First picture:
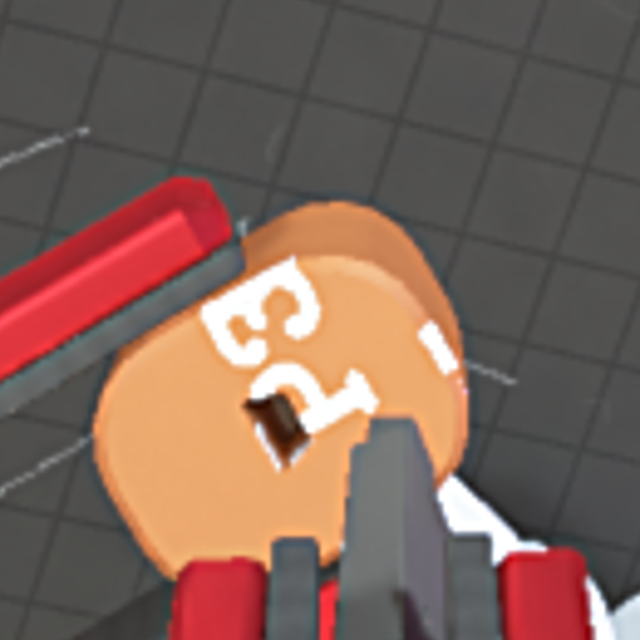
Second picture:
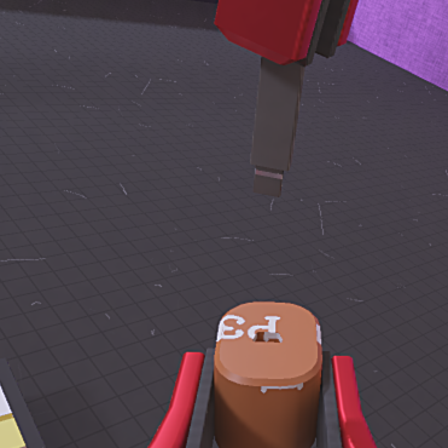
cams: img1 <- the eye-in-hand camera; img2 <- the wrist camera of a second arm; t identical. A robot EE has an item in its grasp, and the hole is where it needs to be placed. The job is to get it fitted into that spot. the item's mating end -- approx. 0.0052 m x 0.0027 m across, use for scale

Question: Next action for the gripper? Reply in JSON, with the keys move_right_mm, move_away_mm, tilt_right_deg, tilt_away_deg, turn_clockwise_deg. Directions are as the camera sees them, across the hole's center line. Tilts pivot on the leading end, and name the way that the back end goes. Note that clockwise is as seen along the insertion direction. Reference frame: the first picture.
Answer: {"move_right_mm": -7.9, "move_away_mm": 6.5, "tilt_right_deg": 1, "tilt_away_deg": -6, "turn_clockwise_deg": -9}
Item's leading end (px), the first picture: (404, 449)
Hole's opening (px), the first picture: (279, 427)
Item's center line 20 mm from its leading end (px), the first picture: (396, 609)
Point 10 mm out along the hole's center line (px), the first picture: (273, 473)
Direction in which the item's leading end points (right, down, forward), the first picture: [-0.05, -0.14, 0.99]
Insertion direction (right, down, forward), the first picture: [-0.08, -0.04, 1.00]
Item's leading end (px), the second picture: (267, 191)
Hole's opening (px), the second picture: (267, 337)
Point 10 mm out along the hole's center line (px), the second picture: (269, 291)
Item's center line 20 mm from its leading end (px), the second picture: (279, 90)
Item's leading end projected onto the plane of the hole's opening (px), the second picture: (263, 305)
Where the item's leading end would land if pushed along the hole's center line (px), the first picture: (400, 336)
